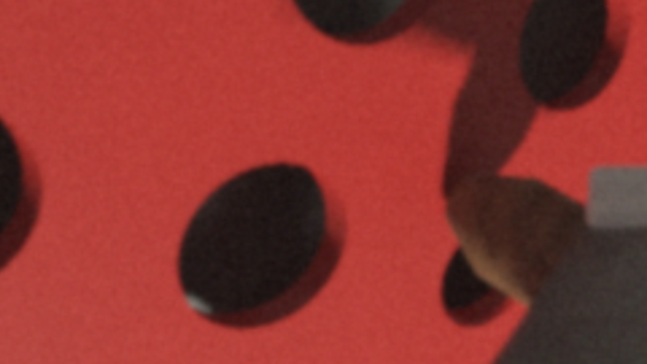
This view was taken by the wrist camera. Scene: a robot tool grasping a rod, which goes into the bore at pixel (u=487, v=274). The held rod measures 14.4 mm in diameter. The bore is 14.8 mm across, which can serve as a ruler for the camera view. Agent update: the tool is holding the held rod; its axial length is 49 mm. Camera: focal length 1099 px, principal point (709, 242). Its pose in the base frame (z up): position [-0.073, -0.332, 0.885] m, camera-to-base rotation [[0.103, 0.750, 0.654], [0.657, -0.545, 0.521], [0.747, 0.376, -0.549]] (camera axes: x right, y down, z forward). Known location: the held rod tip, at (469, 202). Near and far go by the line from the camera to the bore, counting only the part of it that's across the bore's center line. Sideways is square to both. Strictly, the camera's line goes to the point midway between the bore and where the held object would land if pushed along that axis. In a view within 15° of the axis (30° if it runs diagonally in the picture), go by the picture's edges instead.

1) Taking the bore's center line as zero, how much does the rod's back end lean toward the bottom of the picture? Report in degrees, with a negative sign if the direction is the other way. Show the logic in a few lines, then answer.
Tip at (469, 202)
10 mm back along its center line: (520, 233)
If it were straight, that would be at (519, 230)
The difference has a component of 2.2 px toward the bottom of the picture
At about 7.97 px/mm, that's 2.2 / 7.97 = 0.3 mm
Its back end leans asin(0.3 / 10) = 2° that way, so its tip points toward the top of the picture
Answer: 2
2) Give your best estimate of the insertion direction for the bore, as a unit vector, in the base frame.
[0.00, 0.00, -1.00]
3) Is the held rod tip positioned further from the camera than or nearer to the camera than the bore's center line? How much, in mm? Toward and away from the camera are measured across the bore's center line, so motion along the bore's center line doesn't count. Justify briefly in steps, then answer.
Tip at (469, 202), bore at (487, 274)
Gap along the axis ≈ 2.3 mm
Pushed straight in, it lands at (458, 195)
Its miss has a component of 66.0 px nearer to the camera
Scale that way ≈ 5.19 px/mm
Offset = 66.0 / 5.19 = 12.7 mm
Answer: nearer, 12.7 mm
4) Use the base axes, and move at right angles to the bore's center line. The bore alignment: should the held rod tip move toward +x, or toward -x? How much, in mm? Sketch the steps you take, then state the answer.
Move toward the bottom of the picture ≈ 7.2 mm, along [0.52, -0.85, 0.00]
Move further from the camera ≈ 12.7 mm, along [0.85, 0.52, 0.00]
x: 7.2 × 0.52 + 12.7 × 0.85 = 14.5 mm
Answer: +x, 14.5 mm
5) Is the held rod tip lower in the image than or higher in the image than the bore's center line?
higher
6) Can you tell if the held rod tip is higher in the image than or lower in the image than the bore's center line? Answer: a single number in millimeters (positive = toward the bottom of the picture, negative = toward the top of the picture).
-7.2
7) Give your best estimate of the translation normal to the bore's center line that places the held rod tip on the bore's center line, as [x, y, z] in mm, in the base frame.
[14.6, 0.4, 0.0]
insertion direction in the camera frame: [-0.75, -0.38, 0.55]
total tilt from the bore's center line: 3°
